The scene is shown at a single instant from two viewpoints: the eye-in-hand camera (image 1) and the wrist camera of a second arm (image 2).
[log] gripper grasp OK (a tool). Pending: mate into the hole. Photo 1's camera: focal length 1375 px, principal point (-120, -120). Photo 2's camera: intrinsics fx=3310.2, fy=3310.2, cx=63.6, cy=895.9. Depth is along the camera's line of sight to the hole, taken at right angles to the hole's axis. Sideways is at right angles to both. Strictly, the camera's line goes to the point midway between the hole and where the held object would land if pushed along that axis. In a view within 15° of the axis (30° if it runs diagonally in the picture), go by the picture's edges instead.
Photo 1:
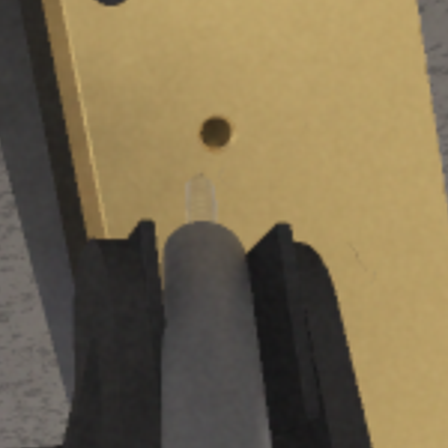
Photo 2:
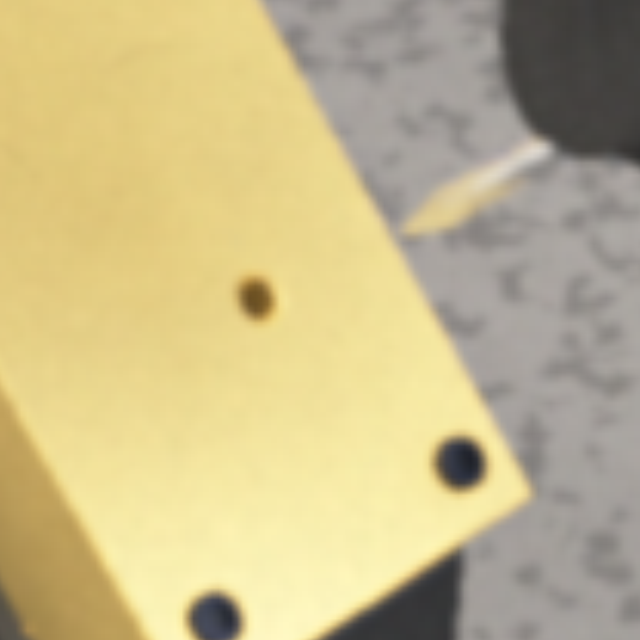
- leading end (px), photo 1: (198, 173)
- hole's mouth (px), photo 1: (217, 134)
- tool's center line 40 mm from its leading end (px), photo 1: (211, 379)
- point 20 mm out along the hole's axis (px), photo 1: (280, 200)
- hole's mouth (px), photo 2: (260, 297)
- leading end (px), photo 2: (402, 232)
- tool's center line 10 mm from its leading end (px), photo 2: (500, 177)
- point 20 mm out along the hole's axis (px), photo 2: (401, 214)
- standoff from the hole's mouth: 12.2 mm
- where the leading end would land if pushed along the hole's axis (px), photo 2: (317, 281)
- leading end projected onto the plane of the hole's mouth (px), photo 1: (166, 134)
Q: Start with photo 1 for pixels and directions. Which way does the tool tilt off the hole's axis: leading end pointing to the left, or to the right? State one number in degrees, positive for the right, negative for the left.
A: +15
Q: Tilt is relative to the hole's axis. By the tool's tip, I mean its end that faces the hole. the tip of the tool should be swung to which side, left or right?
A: left
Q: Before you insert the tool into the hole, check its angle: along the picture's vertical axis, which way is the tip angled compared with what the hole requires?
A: Up
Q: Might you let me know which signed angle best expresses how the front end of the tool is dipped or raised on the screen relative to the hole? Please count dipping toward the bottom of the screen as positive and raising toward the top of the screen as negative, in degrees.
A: -3°
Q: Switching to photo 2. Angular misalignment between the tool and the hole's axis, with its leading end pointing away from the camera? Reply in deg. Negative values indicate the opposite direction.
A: -15
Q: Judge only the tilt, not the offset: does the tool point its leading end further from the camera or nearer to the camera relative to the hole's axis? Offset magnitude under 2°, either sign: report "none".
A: nearer
